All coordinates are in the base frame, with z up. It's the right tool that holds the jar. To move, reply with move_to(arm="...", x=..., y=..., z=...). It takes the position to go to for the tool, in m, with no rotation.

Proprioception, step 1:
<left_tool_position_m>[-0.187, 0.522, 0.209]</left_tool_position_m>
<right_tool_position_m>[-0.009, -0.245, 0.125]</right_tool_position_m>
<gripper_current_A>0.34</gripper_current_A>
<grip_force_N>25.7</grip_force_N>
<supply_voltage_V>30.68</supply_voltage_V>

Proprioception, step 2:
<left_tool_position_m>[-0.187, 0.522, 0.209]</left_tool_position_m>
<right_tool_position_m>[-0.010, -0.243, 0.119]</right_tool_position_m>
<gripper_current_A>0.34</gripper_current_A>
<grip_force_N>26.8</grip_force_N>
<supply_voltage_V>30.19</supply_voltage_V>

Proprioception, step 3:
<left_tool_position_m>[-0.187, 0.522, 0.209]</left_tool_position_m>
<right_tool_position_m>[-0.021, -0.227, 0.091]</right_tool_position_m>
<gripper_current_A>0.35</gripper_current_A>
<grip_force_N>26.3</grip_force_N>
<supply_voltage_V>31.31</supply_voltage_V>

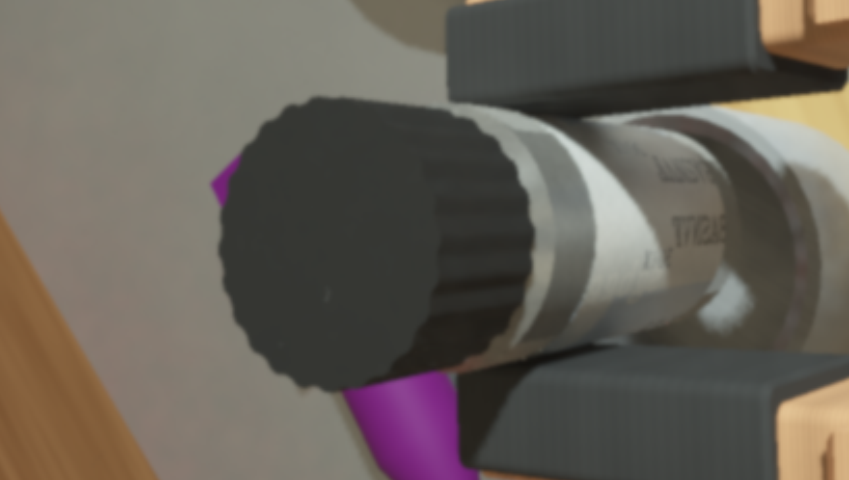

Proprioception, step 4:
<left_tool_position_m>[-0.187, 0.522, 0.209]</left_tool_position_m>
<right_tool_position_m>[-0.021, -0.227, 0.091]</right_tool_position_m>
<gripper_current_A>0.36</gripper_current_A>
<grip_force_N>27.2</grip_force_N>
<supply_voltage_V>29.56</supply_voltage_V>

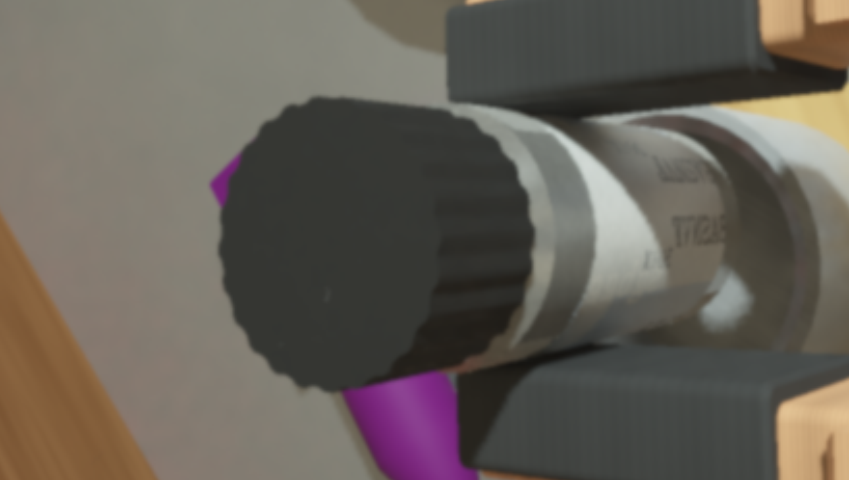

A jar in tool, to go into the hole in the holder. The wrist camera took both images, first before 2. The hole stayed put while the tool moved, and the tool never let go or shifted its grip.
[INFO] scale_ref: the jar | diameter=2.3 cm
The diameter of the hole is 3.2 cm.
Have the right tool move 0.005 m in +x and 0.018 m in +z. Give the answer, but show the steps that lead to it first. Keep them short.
Now at [-0.021, -0.227, 0.091]
Move by [0.005, 0.000, 0.018]
x: -0.021 + 0.005 = -0.016
y: -0.227 + 0.000 = -0.227
z: 0.091 + 0.018 = 0.109
So: move_to(arm="right", x=-0.016, y=-0.227, z=0.109)
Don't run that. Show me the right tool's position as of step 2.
[-0.010, -0.243, 0.119]
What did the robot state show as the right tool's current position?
[-0.021, -0.227, 0.091]
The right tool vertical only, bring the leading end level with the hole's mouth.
move_to(arm="right", x=-0.021, y=-0.227, z=0.090)
